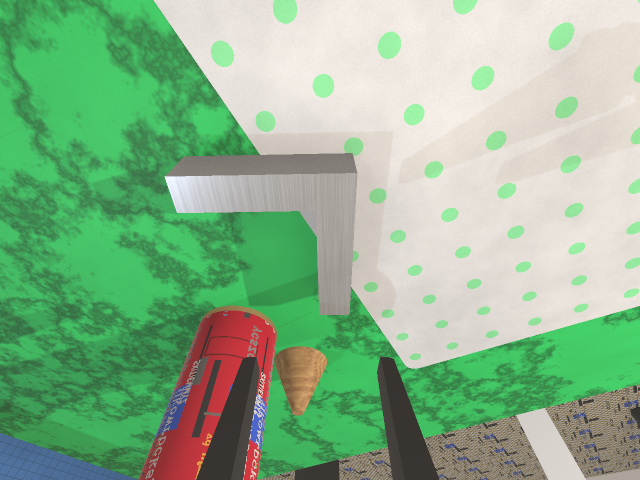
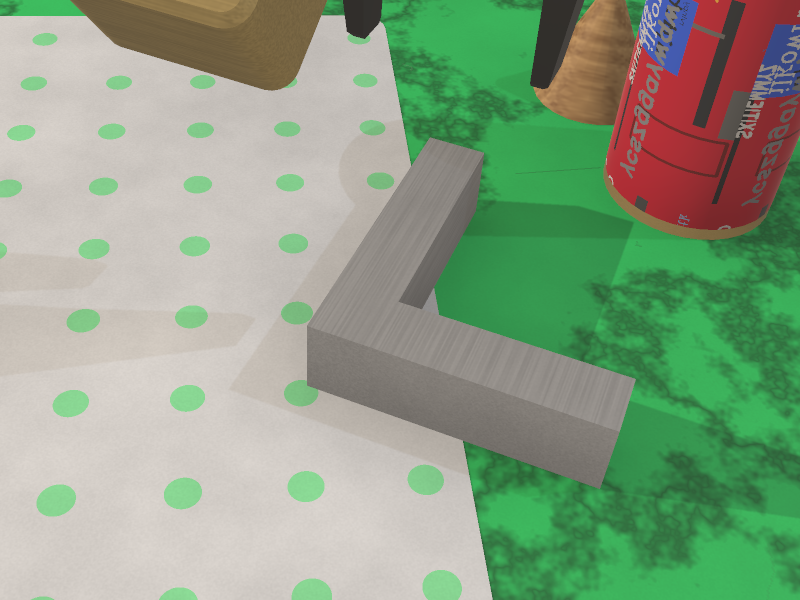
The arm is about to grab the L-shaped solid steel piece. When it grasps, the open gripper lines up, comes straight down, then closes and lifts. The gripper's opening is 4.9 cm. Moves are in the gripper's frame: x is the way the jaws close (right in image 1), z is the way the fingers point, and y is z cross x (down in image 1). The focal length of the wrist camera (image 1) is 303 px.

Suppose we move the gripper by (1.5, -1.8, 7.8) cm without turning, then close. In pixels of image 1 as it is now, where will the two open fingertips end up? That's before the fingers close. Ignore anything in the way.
(302, 222) and (386, 223)

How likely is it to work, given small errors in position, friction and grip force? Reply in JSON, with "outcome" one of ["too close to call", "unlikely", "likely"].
{"outcome": "likely"}

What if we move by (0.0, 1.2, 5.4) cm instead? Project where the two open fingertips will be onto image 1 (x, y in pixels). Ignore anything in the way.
(276, 290) and (362, 290)

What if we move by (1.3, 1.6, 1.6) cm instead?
(293, 352) and (395, 352)
